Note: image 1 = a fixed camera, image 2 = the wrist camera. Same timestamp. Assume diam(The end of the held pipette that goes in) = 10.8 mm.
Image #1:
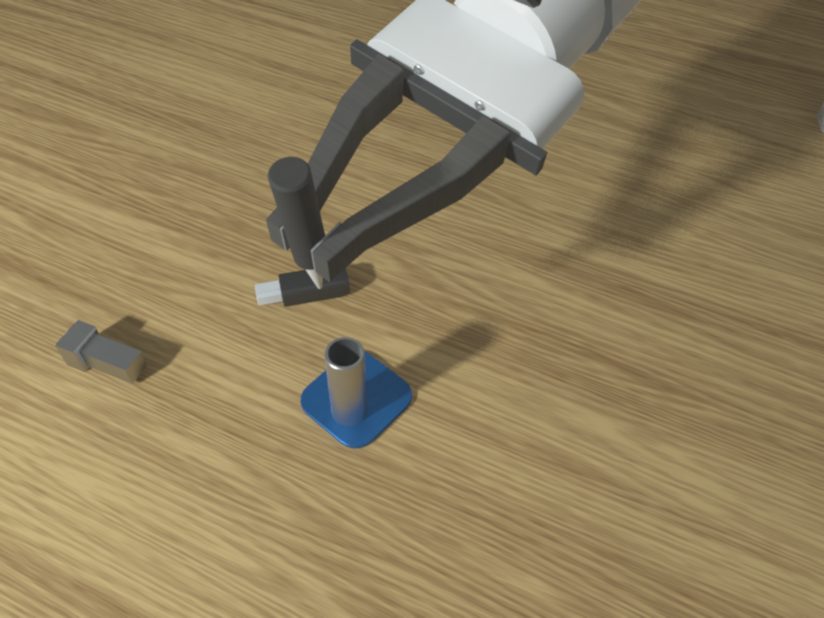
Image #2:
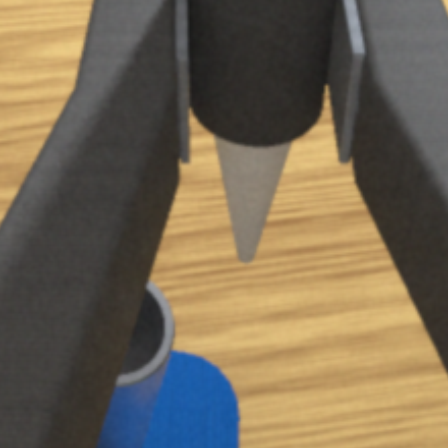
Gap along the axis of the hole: 35.9 mm
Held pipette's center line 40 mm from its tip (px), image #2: (259, 32)
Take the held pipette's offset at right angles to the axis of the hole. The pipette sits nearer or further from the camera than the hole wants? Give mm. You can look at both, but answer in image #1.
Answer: Further, 13.1 mm.
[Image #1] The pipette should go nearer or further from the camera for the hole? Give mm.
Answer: Nearer, 13.1 mm.
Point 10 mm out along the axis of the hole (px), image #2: (118, 300)
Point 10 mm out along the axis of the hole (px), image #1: (343, 340)
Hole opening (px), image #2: (114, 324)
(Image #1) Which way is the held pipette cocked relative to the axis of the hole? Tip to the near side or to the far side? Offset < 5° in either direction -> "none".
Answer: Far side
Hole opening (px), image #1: (344, 352)
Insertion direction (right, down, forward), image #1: [-0.03, 0.62, 0.78]
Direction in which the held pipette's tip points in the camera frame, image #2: [0.06, 0.76, 0.64]
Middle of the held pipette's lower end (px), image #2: (245, 256)
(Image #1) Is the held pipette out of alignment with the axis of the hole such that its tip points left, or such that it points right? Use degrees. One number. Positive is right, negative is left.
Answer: 4
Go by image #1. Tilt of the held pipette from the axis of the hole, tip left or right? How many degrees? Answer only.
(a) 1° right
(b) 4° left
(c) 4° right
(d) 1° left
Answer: c
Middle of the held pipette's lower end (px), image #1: (319, 286)
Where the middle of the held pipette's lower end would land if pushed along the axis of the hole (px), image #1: (325, 333)
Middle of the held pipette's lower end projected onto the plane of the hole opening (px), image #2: (209, 349)
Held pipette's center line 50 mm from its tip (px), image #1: (304, 229)
